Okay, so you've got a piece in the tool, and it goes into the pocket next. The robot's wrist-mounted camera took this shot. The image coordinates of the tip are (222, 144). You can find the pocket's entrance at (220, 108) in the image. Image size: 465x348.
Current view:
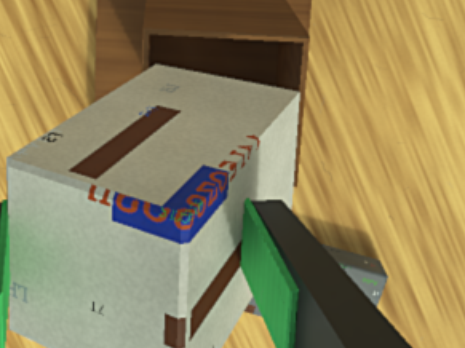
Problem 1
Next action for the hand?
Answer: Tilt the piece's tail end 24 degrees to the right and 6 degrees further from the camera, pivoting on its tip. Move the piece 2.7 mm nearer to the camera. Then guide it straight in.
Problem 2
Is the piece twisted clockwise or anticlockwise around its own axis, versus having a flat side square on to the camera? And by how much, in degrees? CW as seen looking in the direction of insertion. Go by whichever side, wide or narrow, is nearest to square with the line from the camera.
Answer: 36 degrees anticlockwise
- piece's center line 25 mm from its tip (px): (177, 190)
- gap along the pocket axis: 13.8 mm
